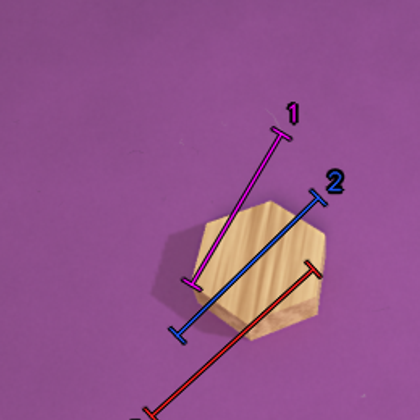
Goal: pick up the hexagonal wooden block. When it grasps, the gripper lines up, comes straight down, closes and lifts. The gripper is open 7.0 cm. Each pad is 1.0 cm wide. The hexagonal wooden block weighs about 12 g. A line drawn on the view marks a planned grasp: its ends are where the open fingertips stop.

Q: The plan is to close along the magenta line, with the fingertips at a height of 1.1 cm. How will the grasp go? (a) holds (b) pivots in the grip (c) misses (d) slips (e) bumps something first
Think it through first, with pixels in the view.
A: Open fingertips: (191, 284) and (281, 133)
Way in: a finger hits the hexagonal wooden block at (205, 290).
Answer: e
